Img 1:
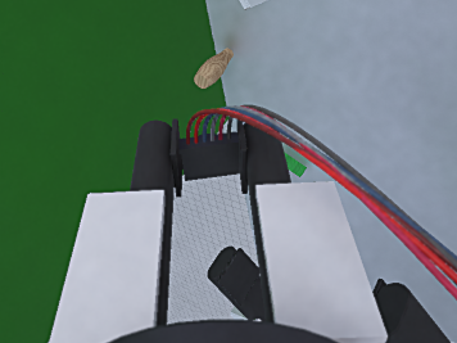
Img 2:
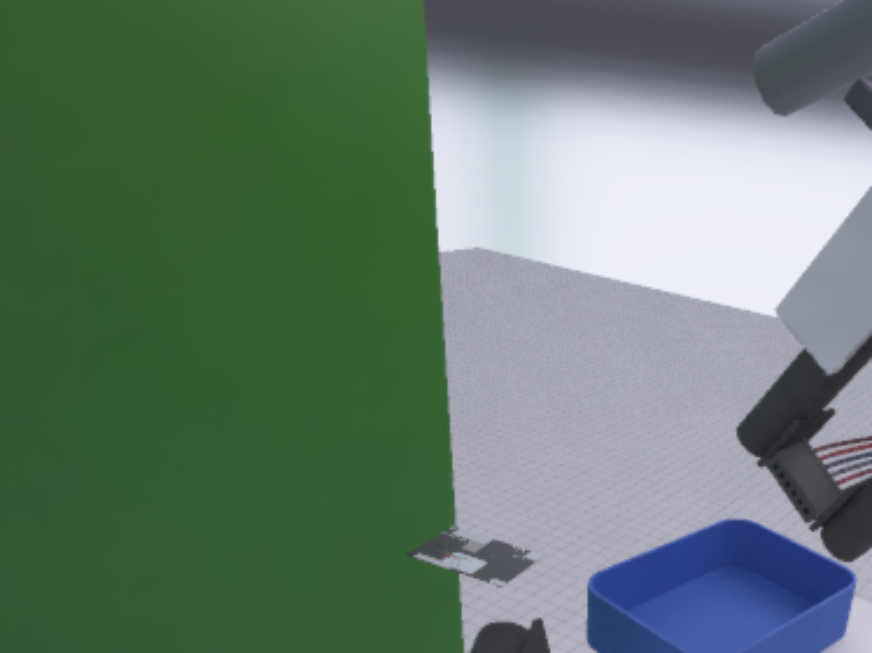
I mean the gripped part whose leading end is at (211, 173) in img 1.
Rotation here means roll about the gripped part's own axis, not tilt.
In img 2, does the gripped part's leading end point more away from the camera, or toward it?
toward
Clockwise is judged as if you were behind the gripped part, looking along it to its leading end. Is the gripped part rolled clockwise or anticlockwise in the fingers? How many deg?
anticlockwise, 6 degrees
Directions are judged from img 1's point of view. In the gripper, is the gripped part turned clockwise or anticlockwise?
anticlockwise
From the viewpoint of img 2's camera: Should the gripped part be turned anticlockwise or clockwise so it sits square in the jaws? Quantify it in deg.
anticlockwise, 6 degrees
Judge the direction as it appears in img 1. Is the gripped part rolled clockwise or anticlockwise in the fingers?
anticlockwise
